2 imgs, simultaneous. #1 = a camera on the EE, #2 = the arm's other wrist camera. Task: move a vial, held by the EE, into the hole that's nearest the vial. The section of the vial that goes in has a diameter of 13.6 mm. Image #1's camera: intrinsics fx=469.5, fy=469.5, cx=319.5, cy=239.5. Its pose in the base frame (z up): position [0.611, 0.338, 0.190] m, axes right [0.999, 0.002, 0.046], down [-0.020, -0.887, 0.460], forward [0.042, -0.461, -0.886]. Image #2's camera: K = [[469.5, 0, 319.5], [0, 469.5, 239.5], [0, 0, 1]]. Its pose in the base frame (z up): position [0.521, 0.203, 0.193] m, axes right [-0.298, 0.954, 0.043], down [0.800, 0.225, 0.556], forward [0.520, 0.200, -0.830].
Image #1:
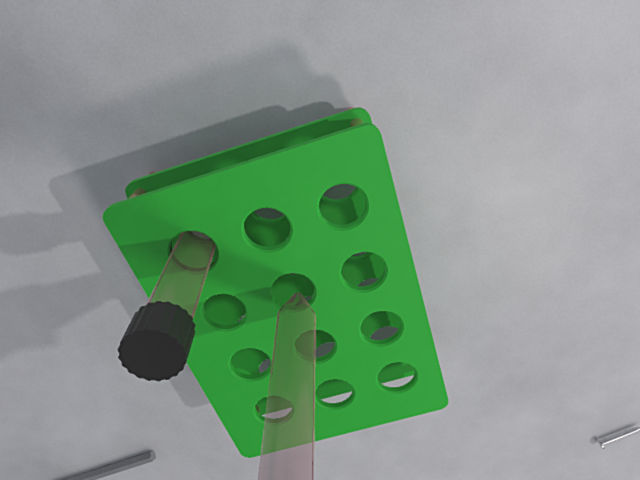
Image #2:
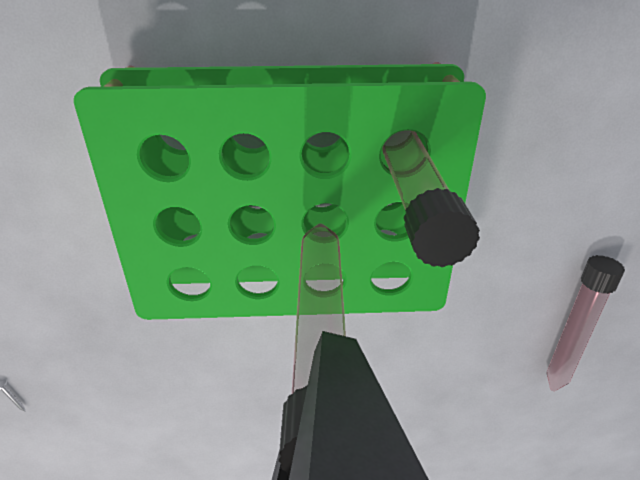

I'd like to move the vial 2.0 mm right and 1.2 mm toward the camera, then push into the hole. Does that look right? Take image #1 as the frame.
Not yet. That move goes the wrong way. Tilt the vial's rear end 3° right and 3° toward the camera, pivoting on its tip. Shift the vial 2.0 mm left and 1.2 mm toward the camera. Then slide it straight in.
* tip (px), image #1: (297, 296)
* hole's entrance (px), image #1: (292, 293)
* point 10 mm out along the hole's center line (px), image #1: (292, 308)
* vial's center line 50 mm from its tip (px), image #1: (290, 404)
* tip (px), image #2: (320, 227)
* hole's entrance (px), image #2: (325, 223)
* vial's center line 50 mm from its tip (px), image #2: (320, 311)
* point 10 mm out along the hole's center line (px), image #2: (326, 238)
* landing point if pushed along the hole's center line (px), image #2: (320, 226)
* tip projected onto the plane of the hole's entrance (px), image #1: (297, 295)
